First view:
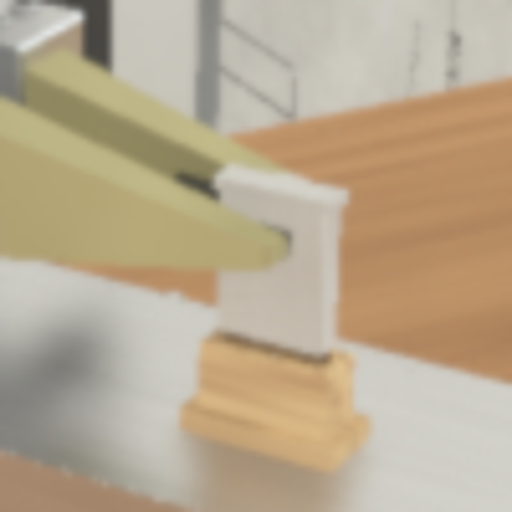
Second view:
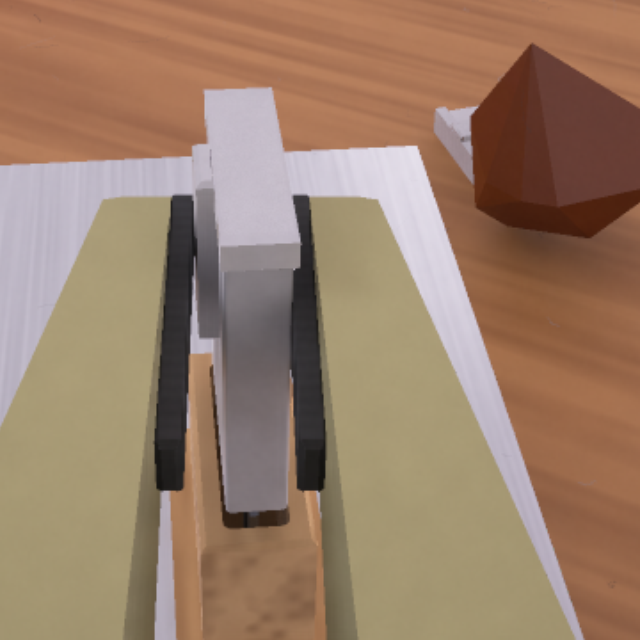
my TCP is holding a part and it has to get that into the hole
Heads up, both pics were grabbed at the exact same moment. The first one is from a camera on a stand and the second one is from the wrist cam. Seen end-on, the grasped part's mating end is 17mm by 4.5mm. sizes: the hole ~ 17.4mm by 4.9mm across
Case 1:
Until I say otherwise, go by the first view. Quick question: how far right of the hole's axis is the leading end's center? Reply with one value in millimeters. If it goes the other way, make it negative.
-0.2
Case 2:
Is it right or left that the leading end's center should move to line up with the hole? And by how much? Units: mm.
Right, 0.2 mm
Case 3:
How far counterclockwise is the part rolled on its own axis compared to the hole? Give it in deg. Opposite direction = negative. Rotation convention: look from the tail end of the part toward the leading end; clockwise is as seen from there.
0
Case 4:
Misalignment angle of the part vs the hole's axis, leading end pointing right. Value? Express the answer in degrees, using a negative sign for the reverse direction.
0
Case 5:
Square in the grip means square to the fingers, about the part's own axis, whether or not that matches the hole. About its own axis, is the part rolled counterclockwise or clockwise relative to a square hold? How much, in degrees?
Counterclockwise, 4°
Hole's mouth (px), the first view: [276, 346]
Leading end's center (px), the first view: [275, 337]
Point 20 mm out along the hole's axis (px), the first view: [280, 224]
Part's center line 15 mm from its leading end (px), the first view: [278, 246]
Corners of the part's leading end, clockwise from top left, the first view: [216, 330], [230, 318], [336, 345], [321, 357]
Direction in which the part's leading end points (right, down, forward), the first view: [0.09, 0.90, 0.43]
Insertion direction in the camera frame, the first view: [0.08, 0.90, 0.43]
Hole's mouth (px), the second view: [247, 439]
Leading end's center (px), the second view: [247, 427]
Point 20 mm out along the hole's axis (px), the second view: [246, 234]
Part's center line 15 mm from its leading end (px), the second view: [247, 277]
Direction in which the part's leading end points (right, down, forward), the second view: [0.00, 0.85, 0.53]
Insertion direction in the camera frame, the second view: [0.00, 0.85, 0.53]
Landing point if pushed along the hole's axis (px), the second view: [247, 440]
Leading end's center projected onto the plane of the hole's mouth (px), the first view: [275, 346]
